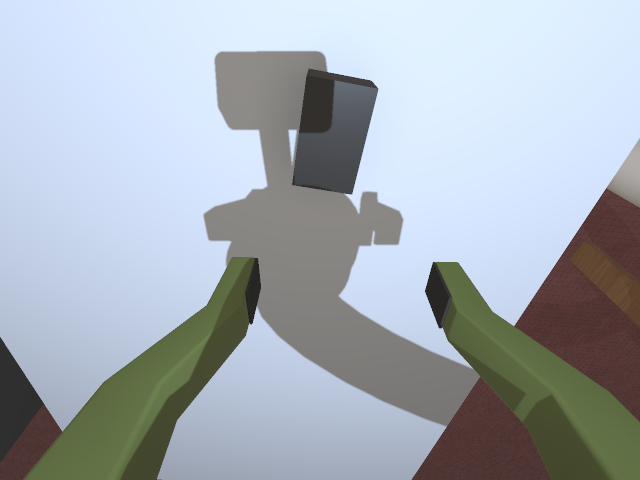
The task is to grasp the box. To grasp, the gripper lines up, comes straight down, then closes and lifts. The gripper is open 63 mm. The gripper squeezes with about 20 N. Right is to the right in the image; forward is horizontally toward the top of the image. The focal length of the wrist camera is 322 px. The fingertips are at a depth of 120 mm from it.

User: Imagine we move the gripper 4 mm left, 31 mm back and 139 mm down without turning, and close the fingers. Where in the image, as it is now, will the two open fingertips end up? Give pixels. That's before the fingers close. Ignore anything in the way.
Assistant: (287, 190) and (367, 192)

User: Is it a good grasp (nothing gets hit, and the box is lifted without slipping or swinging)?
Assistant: No

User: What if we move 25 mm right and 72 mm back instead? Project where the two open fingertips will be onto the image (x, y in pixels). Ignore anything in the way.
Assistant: (326, 385) and (452, 388)

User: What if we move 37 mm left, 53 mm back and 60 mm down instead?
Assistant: (224, 277) and (326, 279)

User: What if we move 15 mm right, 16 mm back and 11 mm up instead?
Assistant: (299, 323) and (468, 327)

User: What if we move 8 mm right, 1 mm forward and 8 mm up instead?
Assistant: (277, 284) and (457, 289)

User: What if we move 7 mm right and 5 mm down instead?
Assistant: (279, 264) and (442, 268)

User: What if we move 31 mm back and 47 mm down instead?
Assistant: (279, 261) and (394, 263)

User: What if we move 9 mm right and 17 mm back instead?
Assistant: (287, 305) and (444, 309)

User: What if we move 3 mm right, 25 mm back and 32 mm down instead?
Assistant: (281, 270) and (407, 273)
